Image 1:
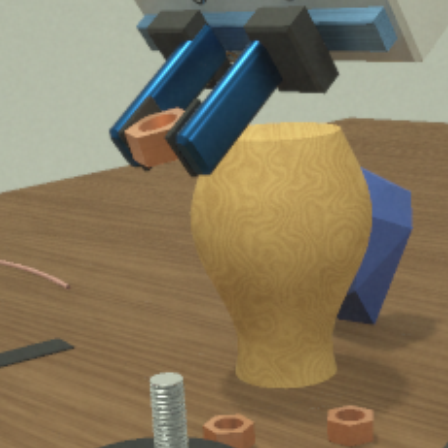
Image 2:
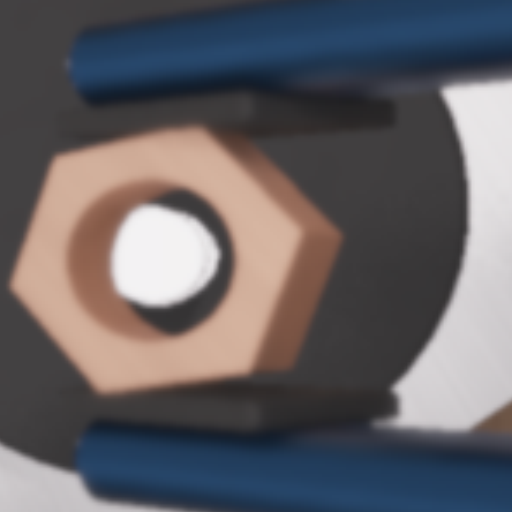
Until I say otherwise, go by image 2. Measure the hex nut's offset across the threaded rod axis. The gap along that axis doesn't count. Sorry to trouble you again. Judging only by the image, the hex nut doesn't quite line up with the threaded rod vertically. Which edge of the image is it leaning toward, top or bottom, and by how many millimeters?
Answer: Bottom, 0.7 mm
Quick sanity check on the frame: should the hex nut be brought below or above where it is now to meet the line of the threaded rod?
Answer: Above
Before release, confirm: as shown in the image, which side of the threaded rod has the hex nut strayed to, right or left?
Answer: Right
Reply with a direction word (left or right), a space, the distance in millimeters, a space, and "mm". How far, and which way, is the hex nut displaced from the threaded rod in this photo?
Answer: right 5.8 mm
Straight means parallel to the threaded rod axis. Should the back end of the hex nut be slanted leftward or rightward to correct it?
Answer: It should be slanted rightward.
